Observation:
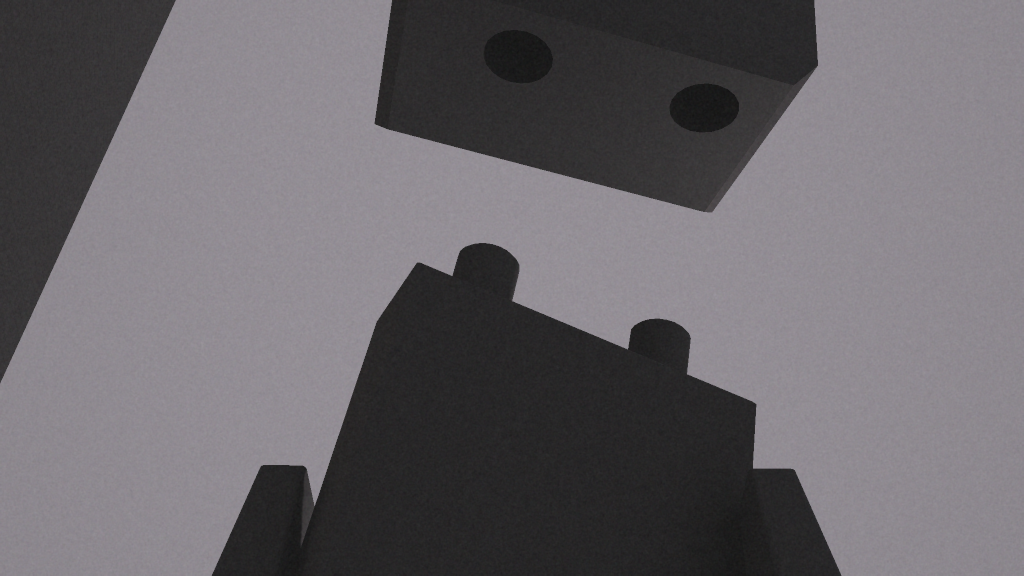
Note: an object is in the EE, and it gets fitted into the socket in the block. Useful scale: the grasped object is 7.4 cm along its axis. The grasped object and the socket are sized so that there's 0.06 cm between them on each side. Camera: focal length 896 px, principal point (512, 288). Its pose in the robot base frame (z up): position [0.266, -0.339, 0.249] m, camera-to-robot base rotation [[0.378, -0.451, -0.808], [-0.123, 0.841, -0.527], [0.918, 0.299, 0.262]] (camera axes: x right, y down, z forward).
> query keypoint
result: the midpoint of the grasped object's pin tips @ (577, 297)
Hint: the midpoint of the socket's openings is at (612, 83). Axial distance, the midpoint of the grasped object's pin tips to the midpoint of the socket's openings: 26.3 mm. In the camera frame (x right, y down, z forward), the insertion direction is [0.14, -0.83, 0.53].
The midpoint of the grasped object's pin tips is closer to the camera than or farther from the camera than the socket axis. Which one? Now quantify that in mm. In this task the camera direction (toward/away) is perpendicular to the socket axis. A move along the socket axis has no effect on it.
farther, 16.8 mm

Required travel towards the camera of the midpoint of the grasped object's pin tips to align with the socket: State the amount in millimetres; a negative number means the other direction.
16.8

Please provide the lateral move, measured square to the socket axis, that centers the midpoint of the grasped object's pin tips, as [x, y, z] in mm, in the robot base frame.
[16.1, -0.1, -5.2]

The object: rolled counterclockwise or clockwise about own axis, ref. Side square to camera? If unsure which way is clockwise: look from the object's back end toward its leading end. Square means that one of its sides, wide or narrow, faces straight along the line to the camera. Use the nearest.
clockwise

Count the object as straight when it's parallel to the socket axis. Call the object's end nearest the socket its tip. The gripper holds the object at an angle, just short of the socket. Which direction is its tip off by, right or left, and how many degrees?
Right, 3.4 degrees

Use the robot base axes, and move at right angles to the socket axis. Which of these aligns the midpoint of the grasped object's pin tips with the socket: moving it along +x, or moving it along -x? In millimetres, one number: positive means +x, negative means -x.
16.1

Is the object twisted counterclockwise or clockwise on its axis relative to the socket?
clockwise

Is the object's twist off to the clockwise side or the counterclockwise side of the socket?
clockwise

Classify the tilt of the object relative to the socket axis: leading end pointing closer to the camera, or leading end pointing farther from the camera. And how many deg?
farther, 1.2°

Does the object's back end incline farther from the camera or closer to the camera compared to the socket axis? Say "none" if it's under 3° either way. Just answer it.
none

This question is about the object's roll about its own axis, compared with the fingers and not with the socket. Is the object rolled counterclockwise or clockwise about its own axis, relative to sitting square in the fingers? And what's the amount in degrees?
clockwise, 24.8°

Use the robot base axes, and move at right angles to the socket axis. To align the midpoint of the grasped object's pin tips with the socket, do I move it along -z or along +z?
-z
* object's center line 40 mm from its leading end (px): (524, 569)
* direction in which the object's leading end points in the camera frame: [0.20, -0.82, 0.54]
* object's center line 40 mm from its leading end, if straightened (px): (543, 575)
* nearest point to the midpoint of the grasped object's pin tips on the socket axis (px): (595, 229)
